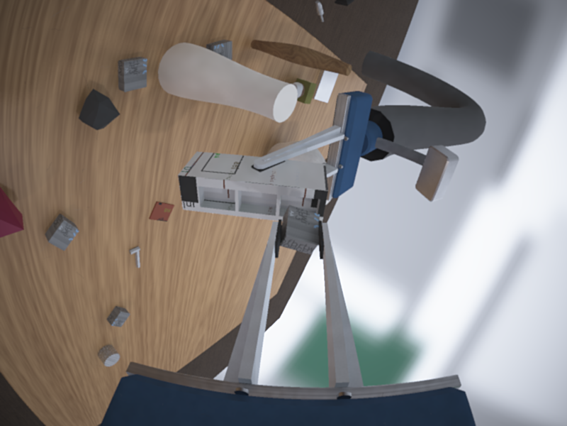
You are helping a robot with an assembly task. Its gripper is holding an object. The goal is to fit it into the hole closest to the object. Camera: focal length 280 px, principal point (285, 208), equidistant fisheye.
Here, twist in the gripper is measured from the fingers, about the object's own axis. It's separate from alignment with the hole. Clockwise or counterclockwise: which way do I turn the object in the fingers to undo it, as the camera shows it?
counterclockwise

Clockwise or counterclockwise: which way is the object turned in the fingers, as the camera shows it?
clockwise

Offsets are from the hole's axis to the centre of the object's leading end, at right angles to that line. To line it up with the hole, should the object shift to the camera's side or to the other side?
the other side

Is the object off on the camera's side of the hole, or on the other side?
the camera's side

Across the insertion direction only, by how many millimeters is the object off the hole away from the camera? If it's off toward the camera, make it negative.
-2.5 mm

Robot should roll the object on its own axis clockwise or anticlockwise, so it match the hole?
anticlockwise

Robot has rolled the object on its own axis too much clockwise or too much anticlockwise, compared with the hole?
clockwise

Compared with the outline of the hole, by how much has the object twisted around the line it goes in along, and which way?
Clockwise, 16°.

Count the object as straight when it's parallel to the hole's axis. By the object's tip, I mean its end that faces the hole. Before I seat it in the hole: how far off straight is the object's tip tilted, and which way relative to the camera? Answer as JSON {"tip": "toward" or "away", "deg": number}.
{"tip": "toward", "deg": 11}

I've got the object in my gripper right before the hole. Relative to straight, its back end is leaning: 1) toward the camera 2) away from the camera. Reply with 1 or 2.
2

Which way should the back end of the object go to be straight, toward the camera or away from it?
Toward the camera, by 11°.

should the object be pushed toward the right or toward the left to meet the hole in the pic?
toward the left

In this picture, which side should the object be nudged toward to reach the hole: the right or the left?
It should be nudged toward the left.

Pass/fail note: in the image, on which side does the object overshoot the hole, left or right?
Right
